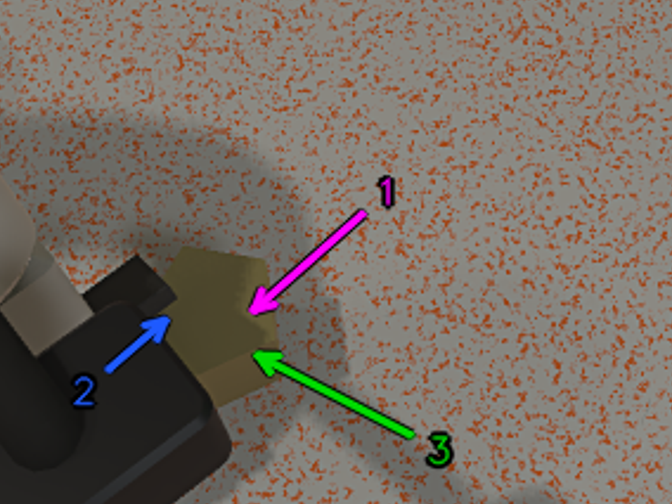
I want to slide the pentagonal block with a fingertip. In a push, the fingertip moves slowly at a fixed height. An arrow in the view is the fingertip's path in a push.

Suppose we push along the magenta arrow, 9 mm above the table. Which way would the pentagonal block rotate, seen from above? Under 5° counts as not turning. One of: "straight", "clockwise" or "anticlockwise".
straight
